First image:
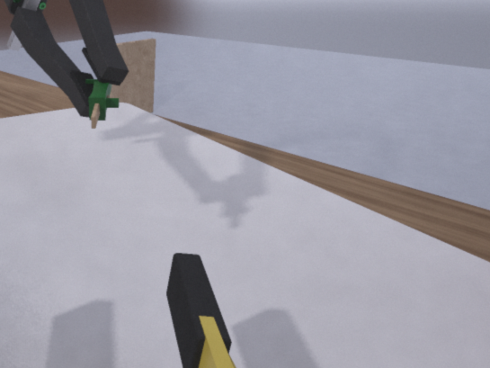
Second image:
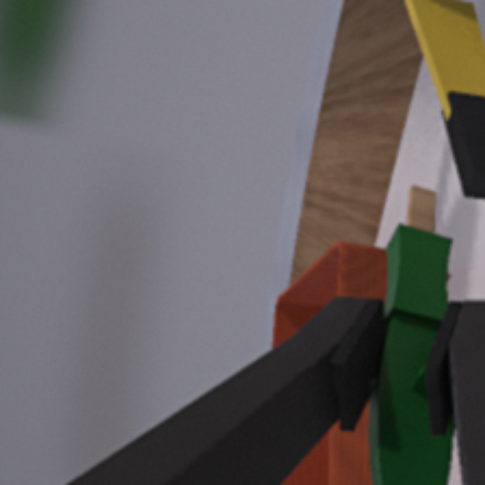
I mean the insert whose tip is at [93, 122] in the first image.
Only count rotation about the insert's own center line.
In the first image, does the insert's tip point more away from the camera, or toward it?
toward
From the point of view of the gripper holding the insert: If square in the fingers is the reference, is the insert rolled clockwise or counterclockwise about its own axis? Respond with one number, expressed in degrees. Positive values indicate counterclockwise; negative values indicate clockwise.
-29
